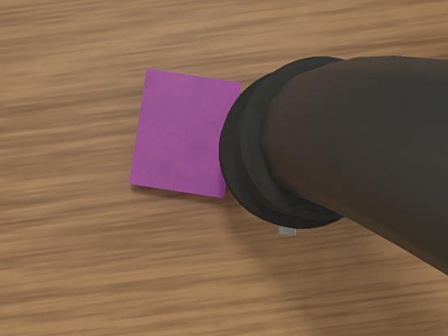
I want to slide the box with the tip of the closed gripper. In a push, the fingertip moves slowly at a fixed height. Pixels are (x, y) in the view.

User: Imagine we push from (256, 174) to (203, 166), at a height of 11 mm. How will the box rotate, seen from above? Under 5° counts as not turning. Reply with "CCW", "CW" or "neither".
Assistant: CW
